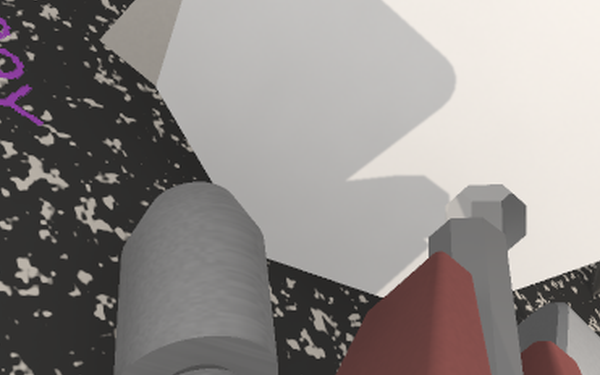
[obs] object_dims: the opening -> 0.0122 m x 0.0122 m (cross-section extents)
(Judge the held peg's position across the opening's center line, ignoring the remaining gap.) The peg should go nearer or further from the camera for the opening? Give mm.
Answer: Further, 2 mm.

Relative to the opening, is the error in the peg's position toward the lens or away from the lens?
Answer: Toward the lens

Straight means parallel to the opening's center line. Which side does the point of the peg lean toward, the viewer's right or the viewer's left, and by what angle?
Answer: The viewer's left, 4°

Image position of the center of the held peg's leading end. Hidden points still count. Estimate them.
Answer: [466, 246]

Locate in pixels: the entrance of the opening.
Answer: [486, 220]

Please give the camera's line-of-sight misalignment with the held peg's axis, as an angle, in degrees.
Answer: 41°

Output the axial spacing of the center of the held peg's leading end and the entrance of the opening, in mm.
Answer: 10 mm

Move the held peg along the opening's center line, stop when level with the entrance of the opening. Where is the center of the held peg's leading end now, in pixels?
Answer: [468, 207]
